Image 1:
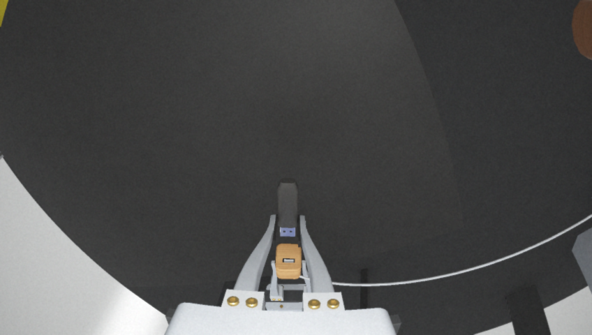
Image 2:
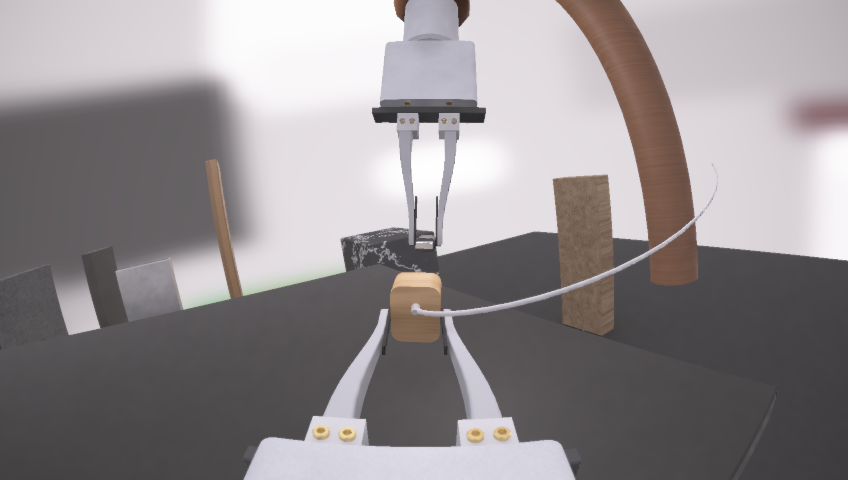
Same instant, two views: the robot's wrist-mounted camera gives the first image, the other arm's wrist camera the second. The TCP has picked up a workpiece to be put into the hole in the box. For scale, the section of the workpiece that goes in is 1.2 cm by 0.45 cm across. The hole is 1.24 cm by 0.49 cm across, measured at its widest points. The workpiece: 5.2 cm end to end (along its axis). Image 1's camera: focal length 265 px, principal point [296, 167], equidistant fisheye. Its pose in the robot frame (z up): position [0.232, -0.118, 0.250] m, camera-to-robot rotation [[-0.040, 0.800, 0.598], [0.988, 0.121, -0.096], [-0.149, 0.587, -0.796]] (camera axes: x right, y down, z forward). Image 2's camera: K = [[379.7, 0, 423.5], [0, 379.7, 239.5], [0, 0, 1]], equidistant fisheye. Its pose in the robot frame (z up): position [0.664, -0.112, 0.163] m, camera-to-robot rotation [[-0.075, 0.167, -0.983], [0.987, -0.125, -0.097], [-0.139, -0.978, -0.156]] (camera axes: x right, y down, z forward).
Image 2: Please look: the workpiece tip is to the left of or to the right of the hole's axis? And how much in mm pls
left, 2.1 mm

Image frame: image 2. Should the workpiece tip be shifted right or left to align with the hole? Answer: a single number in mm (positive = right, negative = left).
2.1

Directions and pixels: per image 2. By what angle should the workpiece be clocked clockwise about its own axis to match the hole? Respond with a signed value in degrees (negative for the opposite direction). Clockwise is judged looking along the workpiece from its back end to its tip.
0.0

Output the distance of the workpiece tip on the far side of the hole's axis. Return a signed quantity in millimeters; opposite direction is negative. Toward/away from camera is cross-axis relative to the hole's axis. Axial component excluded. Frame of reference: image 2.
-7.6

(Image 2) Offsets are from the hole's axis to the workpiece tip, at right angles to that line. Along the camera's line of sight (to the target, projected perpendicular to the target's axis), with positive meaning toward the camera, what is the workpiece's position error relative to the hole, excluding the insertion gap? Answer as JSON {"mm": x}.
{"mm": 7.6}

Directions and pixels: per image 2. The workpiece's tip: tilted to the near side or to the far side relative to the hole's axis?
near side

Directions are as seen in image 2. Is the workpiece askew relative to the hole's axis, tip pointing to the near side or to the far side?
near side
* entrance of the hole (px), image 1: [288, 260]
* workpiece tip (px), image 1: [287, 234]
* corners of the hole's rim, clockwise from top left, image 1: [282, 258], [294, 258], [294, 262], [282, 262]
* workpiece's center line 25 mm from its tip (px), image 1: [287, 211]
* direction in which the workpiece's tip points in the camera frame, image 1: [-0.02, 0.86, 0.52]
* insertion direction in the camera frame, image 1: [-0.02, 0.73, 0.68]
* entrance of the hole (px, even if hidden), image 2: [418, 290]
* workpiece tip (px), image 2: [424, 245]
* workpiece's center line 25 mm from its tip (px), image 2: [425, 243]
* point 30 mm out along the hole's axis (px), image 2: [422, 271]
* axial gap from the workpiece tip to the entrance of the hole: 61.6 mm
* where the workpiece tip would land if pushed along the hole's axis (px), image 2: [417, 277]
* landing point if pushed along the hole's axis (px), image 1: [287, 267]
